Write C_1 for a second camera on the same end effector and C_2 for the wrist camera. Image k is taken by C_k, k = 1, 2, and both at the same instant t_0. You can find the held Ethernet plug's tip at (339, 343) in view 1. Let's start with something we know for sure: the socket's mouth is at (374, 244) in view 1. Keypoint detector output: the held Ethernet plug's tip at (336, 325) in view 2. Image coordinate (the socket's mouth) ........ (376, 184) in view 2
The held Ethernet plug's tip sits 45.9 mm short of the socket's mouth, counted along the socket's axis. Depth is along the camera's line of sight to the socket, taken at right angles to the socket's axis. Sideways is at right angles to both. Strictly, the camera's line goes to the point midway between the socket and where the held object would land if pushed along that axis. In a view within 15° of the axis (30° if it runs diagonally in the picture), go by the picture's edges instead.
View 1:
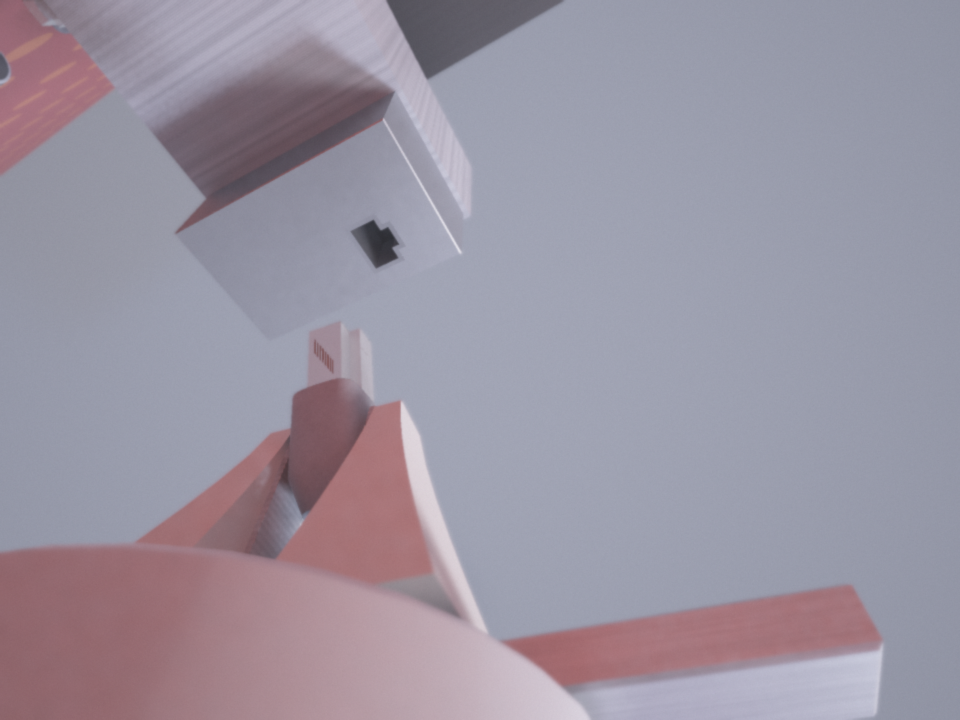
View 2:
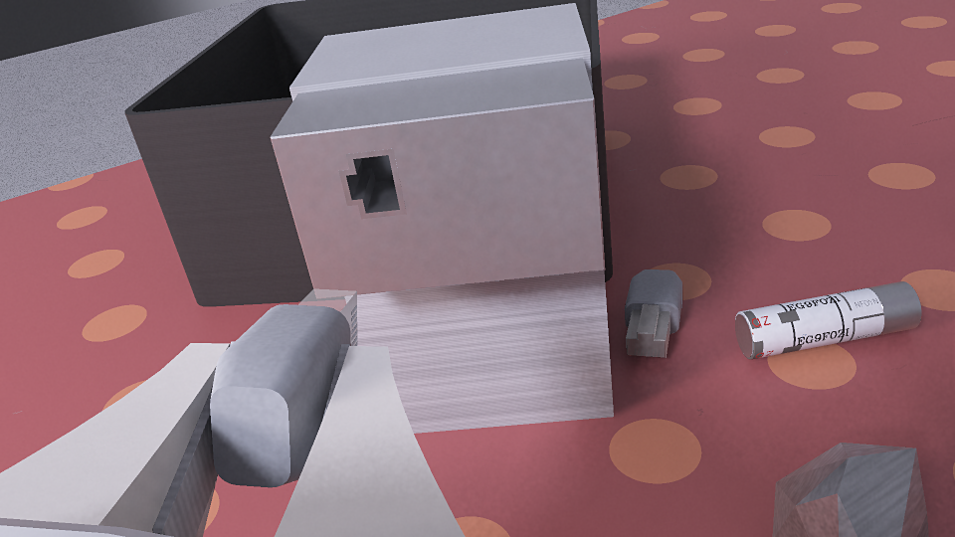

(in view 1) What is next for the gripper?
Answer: Swing the held Ethernet plug's back end 13° left and 10° to the near side, pivoting on its tip. Turn it 8° counterclockwise, as seen from its back end. Shift the held Ethernet plug 1.1 mm right and 1.5 mm to the far side. Then push it straight in.
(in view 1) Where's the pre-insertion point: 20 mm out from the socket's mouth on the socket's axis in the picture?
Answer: (363, 283)
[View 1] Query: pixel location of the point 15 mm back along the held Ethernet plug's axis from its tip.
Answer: (340, 406)
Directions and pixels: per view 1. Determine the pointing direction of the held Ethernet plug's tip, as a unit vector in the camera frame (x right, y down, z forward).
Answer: [-0.15, -0.77, 0.61]
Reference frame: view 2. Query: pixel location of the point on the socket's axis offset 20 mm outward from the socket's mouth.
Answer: (362, 233)
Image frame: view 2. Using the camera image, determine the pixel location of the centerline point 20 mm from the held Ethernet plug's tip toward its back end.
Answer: (297, 377)
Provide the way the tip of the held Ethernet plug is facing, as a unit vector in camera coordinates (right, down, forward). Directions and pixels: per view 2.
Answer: [0.09, -0.27, 0.96]
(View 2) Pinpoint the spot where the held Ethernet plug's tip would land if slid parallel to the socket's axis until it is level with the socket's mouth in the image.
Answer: (376, 193)
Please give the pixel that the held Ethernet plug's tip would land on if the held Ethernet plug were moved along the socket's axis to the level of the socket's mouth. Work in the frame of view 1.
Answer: (372, 238)
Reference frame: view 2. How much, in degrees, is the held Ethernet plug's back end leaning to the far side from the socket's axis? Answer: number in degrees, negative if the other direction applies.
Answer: -14
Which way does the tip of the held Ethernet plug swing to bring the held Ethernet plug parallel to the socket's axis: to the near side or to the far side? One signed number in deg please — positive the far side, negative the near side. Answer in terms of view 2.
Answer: -14
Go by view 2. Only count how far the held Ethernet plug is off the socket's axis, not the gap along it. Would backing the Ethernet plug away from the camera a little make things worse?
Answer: Yes
